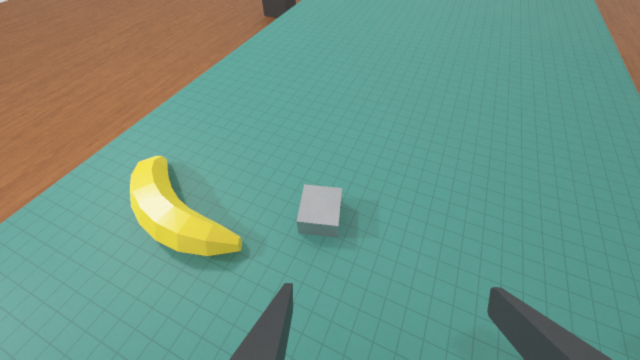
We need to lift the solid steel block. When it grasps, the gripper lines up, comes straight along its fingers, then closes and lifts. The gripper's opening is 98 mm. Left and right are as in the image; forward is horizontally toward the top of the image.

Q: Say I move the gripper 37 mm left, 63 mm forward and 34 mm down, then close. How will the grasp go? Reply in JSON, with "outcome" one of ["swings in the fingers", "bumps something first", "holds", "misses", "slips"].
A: {"outcome": "misses"}

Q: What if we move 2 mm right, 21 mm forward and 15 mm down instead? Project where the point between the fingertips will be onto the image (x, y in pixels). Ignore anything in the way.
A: (383, 267)

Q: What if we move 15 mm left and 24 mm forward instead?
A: (355, 252)

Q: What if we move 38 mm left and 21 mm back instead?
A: (314, 347)

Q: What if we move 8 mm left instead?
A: (374, 297)

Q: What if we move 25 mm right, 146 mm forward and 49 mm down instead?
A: (382, 155)

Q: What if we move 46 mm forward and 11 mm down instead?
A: (375, 227)

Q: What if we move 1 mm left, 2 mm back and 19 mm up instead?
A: (397, 290)

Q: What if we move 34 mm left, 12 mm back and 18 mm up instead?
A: (323, 316)
